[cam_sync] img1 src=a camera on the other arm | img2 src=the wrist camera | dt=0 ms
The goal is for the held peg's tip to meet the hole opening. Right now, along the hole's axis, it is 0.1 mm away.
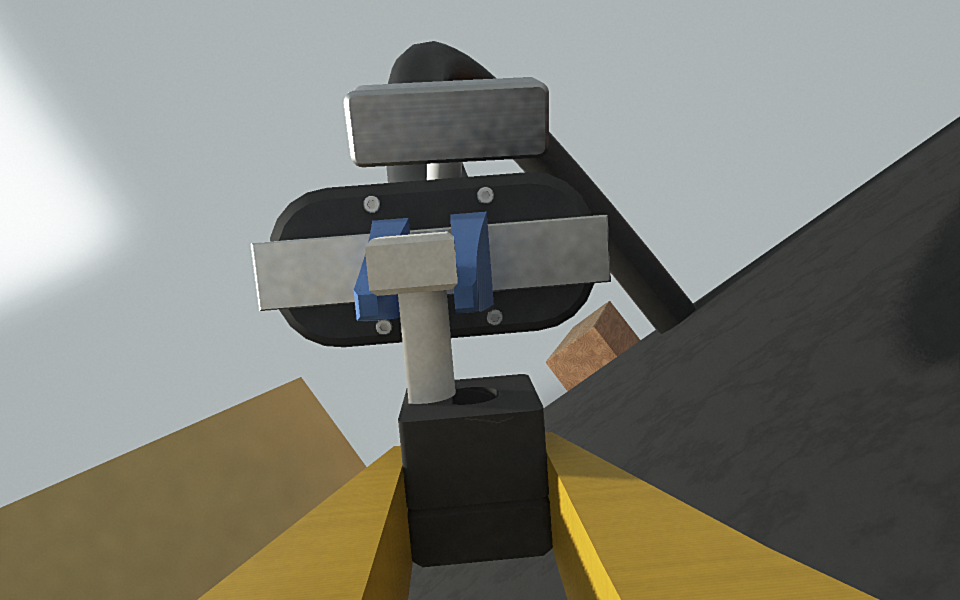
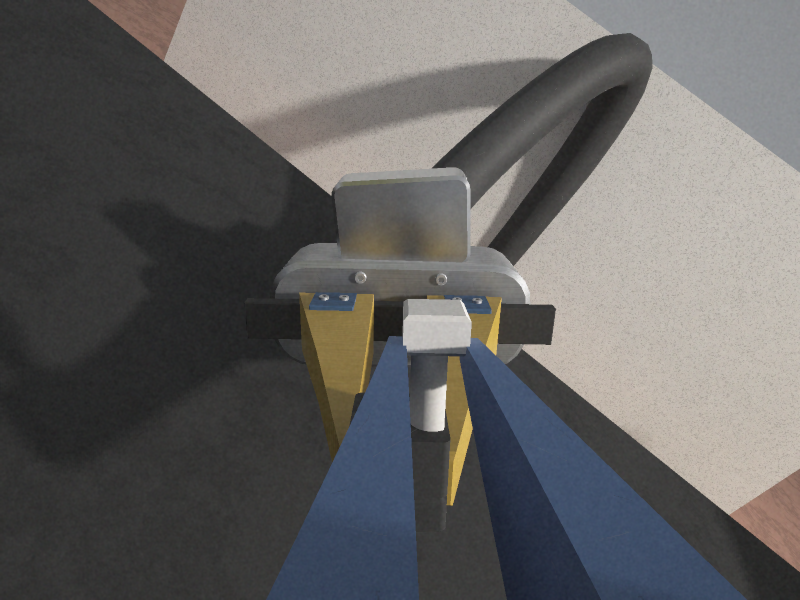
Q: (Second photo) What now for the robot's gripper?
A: Shift the held peg 7 mm left and 2 mm farther from the camera. Then push it straight in.
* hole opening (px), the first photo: (469, 395)
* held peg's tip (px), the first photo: (426, 395)
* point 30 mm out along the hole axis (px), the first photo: (454, 213)
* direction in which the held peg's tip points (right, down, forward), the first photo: [0.08, 0.99, 0.13]
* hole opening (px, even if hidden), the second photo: (399, 415)
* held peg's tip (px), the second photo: (430, 420)
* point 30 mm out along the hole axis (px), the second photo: (402, 290)
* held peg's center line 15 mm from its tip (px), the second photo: (433, 359)
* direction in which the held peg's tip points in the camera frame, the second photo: [-0.02, 0.96, 0.28]
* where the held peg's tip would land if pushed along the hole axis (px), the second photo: (430, 420)
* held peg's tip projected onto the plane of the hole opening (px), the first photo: (426, 395)
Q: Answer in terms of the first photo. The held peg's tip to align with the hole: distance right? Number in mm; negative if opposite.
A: +7
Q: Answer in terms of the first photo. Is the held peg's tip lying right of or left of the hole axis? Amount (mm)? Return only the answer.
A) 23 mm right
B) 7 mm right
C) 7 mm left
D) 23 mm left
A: C
